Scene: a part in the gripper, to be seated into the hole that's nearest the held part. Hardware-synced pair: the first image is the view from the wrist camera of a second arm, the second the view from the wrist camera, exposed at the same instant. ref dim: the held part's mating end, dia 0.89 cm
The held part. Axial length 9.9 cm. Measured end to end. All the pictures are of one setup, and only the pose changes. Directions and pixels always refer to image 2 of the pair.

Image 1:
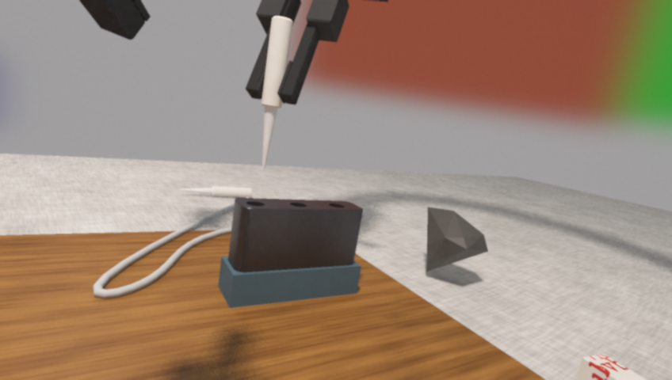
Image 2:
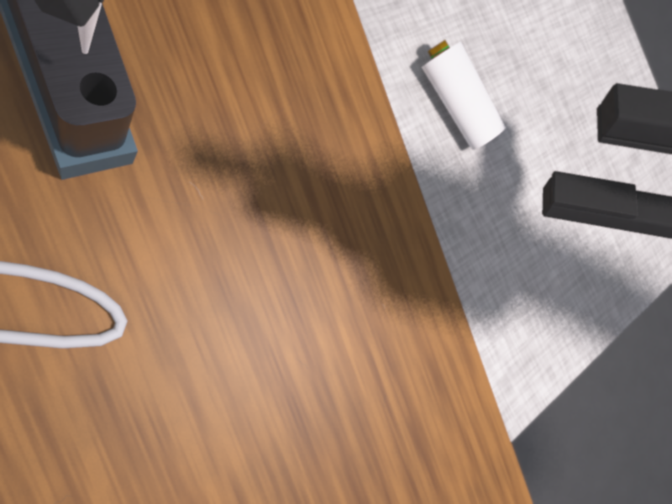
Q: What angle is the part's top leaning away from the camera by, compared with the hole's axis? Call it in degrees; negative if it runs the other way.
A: 0
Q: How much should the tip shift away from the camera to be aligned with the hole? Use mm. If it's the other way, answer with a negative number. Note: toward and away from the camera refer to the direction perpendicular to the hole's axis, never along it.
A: -2.3
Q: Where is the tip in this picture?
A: [85, 51]

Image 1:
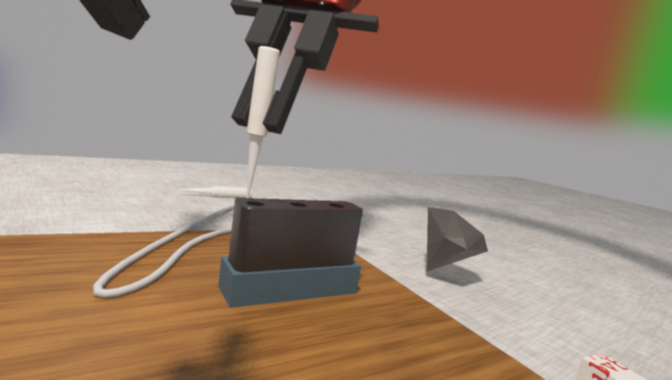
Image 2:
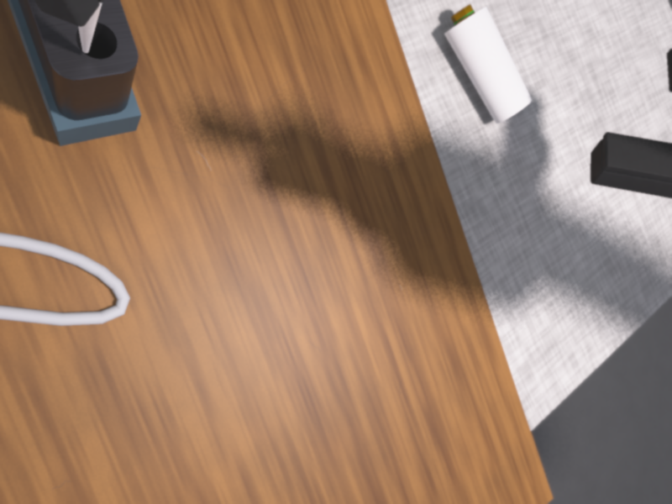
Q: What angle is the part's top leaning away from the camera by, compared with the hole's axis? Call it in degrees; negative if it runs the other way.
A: +2
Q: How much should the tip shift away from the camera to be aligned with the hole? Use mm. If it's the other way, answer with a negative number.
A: +5.7
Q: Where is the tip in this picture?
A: [85, 50]

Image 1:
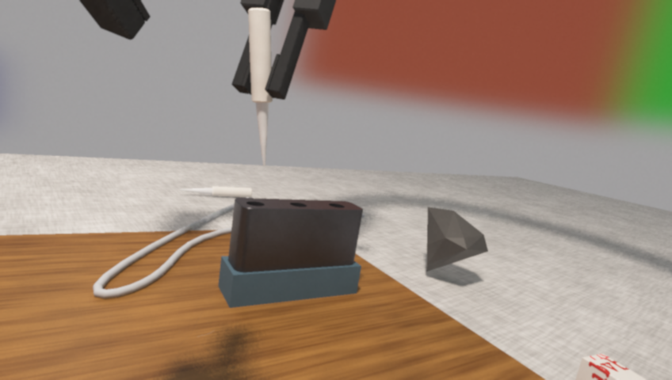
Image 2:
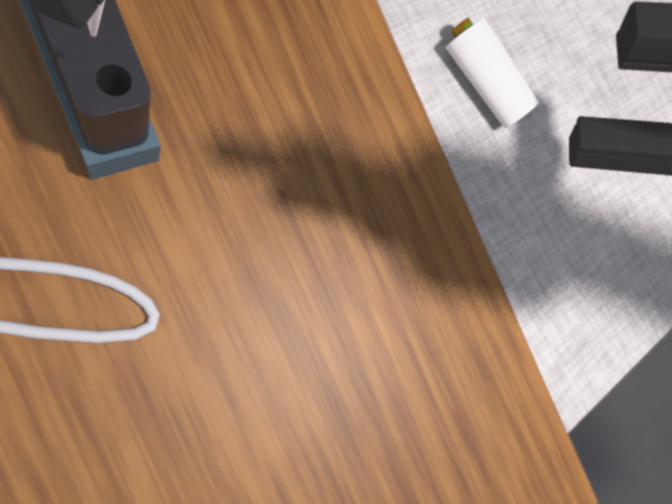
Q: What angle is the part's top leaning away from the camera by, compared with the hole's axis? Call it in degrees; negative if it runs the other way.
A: -9
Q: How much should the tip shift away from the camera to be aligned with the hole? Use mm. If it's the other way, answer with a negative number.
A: -3.2
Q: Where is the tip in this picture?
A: [93, 33]

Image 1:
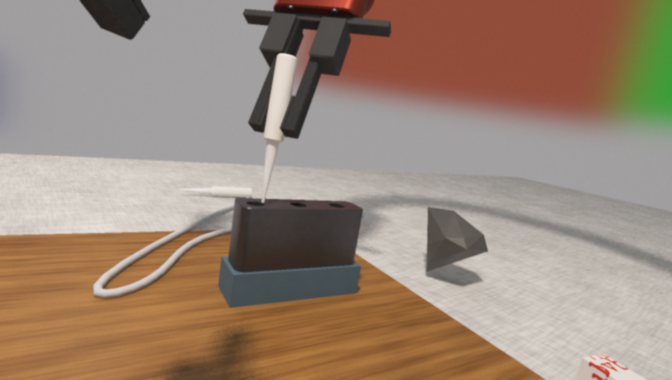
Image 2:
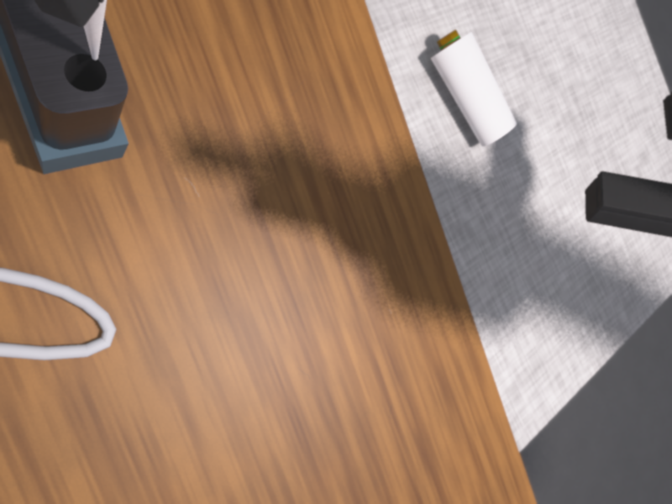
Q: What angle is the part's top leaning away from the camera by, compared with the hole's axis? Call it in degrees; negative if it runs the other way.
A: +2
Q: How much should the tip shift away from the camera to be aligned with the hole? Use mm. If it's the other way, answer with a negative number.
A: -5.0
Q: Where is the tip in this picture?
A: [95, 57]

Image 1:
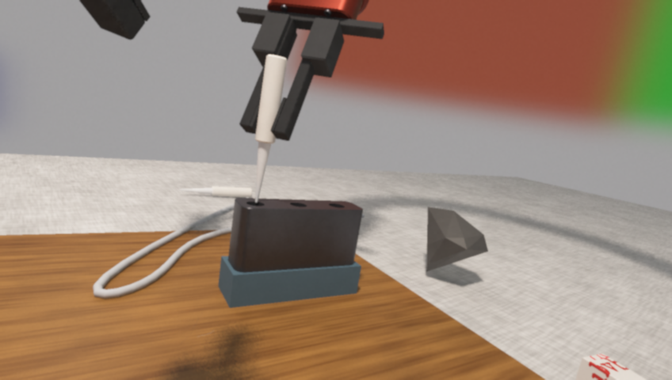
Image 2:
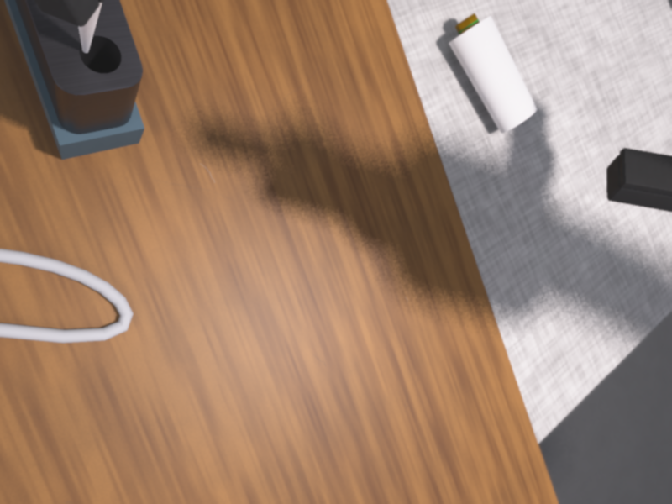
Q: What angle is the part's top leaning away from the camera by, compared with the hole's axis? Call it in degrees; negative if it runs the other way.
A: +1
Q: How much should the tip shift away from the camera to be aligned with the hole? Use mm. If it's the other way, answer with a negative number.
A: -0.4
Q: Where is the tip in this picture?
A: [85, 50]
